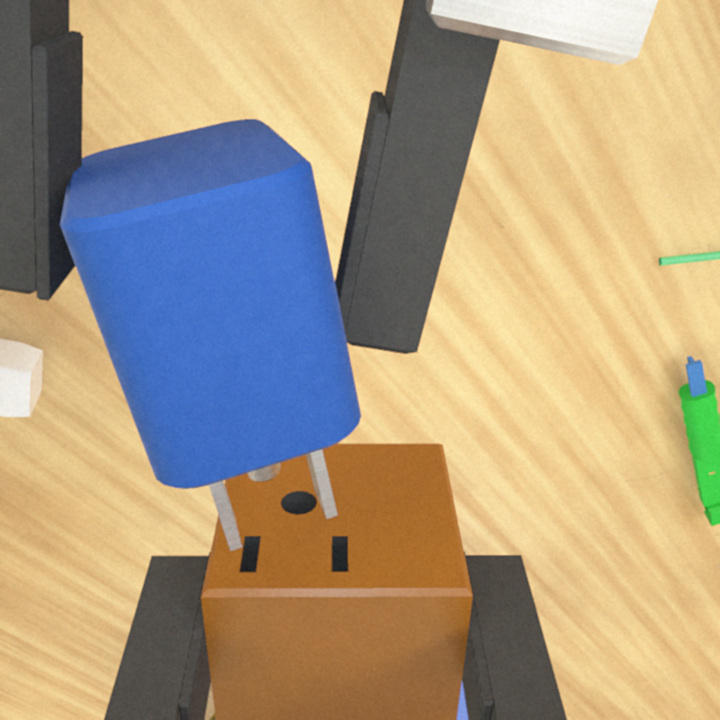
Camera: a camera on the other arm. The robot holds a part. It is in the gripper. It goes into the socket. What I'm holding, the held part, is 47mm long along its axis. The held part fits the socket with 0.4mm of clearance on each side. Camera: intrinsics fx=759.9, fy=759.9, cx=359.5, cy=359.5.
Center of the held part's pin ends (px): [273, 497]
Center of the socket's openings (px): [297, 528]
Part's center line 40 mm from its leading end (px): [194, 220]
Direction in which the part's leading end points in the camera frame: [0.16, 0.86, 0.49]
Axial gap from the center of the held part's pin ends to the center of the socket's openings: 9.4 mm
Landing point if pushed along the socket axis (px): [275, 548]
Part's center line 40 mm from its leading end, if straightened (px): [259, 216]
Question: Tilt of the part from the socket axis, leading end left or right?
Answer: Right
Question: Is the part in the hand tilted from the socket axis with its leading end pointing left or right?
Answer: Right
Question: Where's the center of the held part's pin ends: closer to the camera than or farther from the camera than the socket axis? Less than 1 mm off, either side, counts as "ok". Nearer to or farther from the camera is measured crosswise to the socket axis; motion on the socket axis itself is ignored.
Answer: Closer
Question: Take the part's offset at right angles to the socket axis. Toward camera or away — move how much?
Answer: 3.8 mm away from the camera.
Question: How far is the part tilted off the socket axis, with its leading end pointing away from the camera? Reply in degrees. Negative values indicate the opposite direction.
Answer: -1
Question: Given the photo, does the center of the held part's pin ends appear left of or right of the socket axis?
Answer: Left
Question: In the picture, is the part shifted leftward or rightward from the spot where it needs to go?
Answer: It's shifted leftward.
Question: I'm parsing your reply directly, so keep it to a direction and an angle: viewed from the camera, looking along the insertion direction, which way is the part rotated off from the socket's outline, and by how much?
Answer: counterclockwise 16°
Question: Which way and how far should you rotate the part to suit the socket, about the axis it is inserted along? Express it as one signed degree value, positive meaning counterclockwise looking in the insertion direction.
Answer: -16°
